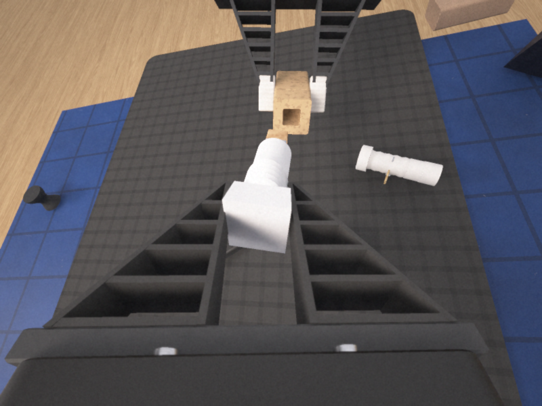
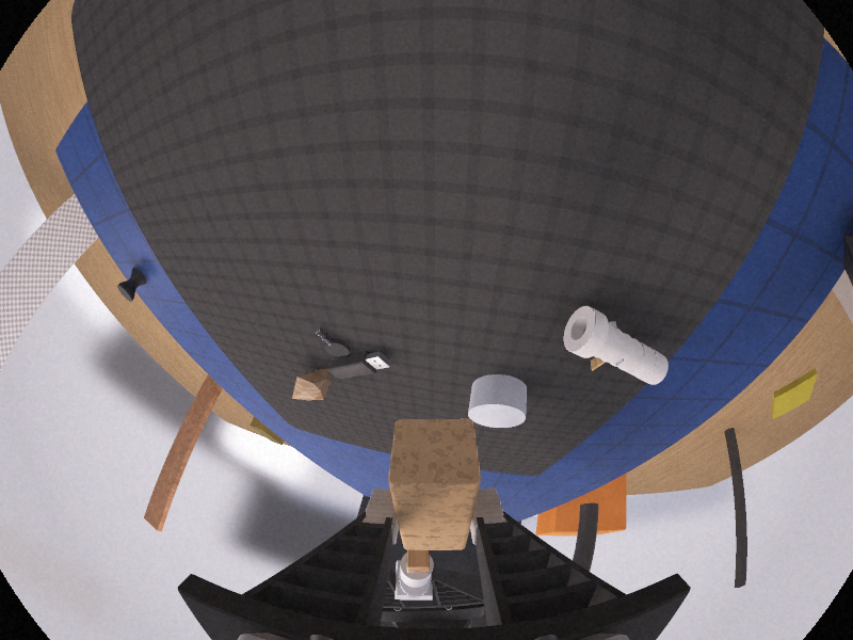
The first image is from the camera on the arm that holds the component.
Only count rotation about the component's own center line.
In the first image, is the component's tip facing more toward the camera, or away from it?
Away
